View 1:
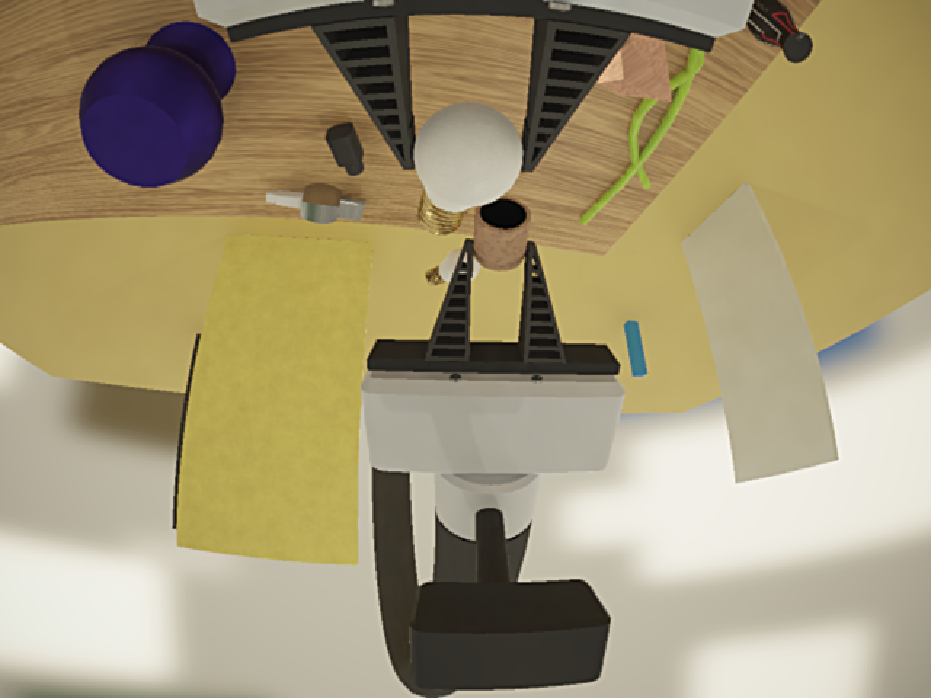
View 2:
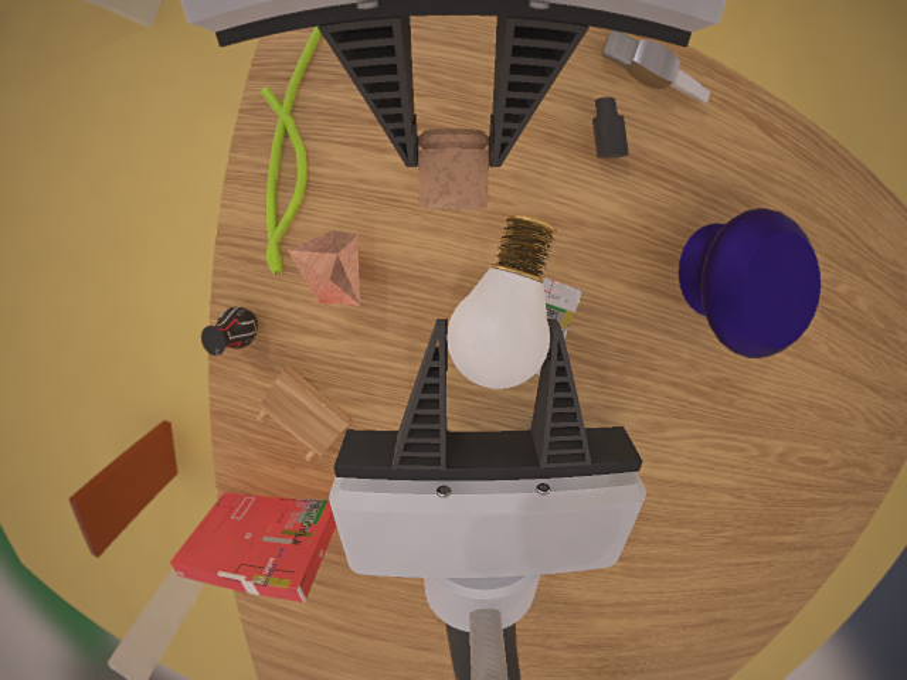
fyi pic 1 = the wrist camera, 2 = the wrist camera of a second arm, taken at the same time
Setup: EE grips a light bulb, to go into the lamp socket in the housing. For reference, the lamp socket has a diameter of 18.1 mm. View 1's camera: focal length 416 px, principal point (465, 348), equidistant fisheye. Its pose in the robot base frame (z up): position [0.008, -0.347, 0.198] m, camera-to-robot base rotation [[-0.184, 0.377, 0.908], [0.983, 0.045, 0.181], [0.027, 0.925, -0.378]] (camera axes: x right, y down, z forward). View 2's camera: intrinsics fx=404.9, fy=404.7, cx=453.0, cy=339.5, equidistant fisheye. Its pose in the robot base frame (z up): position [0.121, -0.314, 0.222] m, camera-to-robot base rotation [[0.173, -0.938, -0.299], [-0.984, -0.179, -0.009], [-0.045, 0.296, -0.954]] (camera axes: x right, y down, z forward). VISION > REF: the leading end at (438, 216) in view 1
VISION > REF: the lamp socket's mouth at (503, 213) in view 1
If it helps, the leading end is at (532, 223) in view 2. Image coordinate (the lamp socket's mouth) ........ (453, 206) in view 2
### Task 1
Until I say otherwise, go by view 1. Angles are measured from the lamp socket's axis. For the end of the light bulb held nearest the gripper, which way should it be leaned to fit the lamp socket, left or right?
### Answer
left
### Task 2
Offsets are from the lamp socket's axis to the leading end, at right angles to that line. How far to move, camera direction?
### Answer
7.2 mm away from the camera.
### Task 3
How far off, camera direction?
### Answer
7.2 mm too close to the camera.
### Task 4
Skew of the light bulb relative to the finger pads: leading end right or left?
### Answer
Left
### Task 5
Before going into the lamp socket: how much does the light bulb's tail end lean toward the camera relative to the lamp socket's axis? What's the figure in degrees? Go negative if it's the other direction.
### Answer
15
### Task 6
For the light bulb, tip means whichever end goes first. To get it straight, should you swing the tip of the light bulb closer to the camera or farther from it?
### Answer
closer
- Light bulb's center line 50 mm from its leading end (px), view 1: (483, 123)
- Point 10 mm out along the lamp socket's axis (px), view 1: (505, 193)
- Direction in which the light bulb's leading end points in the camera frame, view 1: [-0.29, 0.22, 0.93]
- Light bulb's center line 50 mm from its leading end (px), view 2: (485, 379)
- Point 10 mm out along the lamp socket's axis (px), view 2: (453, 237)
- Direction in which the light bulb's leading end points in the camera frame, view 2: [0.28, -0.95, -0.15]
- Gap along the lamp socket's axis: 3.9 mm
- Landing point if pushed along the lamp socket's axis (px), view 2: (532, 210)
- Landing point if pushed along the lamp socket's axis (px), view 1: (439, 223)
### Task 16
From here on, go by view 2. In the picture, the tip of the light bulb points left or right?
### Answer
right
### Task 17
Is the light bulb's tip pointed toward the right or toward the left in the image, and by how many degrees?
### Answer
Toward the right, 15°
